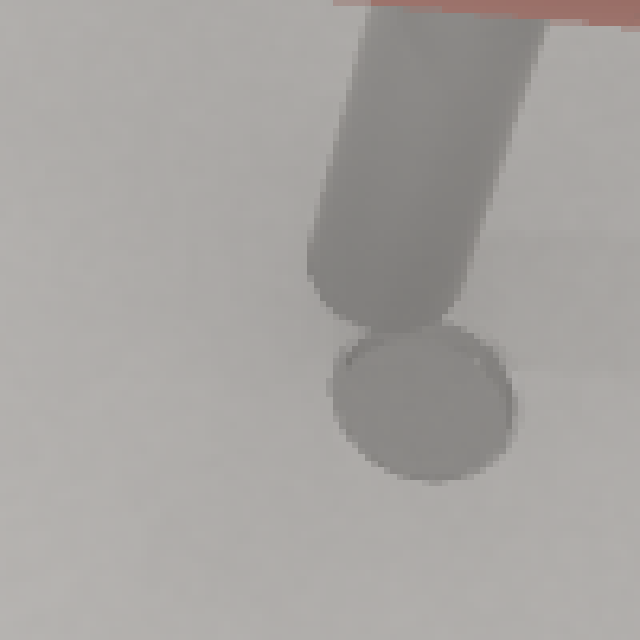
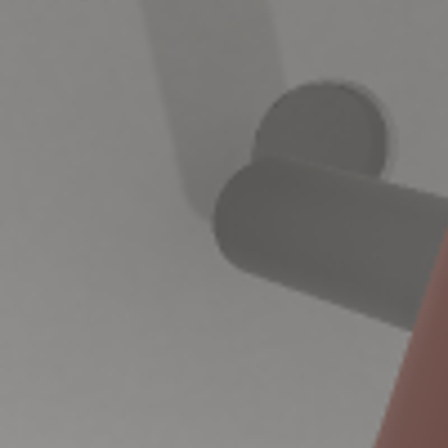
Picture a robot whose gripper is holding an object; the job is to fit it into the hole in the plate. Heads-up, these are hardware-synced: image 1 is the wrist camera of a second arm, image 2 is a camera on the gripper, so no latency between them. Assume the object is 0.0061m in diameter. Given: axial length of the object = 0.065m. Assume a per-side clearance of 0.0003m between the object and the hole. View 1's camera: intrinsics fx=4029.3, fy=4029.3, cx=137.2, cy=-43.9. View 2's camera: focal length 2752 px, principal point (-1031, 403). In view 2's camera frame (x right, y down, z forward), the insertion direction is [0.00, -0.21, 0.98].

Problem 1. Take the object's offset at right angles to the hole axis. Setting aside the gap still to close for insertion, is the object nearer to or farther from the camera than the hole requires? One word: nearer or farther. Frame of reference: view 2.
nearer
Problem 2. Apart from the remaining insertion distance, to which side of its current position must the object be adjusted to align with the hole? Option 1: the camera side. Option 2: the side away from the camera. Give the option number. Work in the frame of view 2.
2
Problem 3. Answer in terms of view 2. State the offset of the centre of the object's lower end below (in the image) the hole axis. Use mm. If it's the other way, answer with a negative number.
+4
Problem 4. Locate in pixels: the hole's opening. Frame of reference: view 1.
(427, 393)
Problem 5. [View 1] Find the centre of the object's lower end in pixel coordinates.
(383, 271)
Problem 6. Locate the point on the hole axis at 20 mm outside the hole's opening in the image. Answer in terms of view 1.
(515, 122)
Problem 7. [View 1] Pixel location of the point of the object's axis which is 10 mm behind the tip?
(422, 137)
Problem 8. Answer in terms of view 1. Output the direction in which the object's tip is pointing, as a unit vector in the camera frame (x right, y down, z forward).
[-0.09, 0.55, 0.83]
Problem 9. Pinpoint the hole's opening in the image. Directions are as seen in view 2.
(324, 151)
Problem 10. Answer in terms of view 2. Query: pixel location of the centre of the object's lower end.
(267, 214)
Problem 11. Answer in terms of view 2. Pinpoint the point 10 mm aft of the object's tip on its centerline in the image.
(366, 245)
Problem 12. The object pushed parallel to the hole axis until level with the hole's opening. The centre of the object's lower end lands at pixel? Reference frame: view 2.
(250, 209)
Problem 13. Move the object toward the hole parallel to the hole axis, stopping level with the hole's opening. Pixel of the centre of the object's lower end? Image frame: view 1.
(376, 295)
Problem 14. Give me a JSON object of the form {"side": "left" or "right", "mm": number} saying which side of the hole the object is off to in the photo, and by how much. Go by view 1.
{"side": "left", "mm": 3}
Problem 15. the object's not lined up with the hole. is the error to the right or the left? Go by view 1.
to the left
